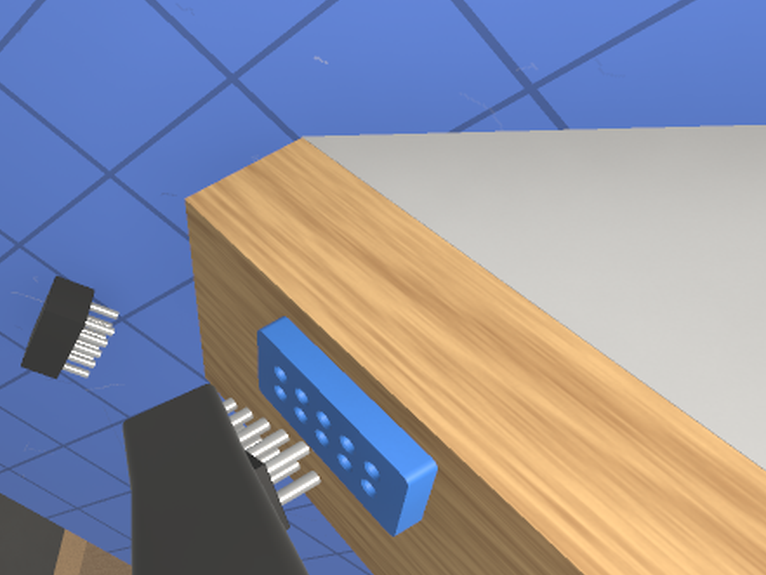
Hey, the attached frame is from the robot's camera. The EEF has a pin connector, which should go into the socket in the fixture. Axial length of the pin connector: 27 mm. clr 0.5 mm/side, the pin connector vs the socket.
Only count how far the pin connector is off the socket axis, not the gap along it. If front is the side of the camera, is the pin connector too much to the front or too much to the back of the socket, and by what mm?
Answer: Too much to the back, 1.9 mm.
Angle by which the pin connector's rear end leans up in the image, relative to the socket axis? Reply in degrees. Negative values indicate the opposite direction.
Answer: 0
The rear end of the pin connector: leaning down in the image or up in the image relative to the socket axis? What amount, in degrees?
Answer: 0°
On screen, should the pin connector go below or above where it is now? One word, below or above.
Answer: below
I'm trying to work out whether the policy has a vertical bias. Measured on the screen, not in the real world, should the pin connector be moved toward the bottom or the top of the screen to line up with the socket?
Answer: Bottom
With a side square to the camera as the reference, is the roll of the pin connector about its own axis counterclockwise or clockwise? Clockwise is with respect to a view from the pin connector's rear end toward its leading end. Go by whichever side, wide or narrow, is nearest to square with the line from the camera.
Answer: Clockwise
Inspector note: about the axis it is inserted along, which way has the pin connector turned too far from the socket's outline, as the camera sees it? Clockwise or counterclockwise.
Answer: counterclockwise
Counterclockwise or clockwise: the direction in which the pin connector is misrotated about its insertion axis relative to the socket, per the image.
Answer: counterclockwise
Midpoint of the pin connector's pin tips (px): [271, 437]
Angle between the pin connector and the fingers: 73°
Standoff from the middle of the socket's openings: 10.9 mm
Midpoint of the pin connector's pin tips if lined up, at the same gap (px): [284, 452]
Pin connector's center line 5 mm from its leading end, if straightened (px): [254, 447]
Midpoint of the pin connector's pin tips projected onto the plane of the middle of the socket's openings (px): [310, 415]
